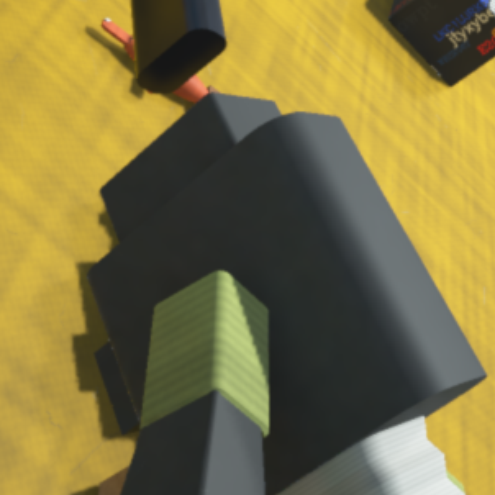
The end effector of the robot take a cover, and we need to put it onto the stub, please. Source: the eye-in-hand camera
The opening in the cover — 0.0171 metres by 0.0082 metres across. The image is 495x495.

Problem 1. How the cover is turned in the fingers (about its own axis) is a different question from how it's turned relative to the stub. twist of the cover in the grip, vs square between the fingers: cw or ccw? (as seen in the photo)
ccw
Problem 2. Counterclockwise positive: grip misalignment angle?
+10.5°
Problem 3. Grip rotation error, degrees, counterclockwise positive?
+10.5°
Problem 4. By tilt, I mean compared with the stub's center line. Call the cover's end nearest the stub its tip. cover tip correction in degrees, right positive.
16.6
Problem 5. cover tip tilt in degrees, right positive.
-16.6
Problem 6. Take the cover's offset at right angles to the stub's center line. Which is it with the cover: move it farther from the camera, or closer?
Move it closer to the camera, 5.4 mm.
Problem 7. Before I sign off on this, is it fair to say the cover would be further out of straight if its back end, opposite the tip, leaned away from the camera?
Yes
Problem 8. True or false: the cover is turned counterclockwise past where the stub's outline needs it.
False
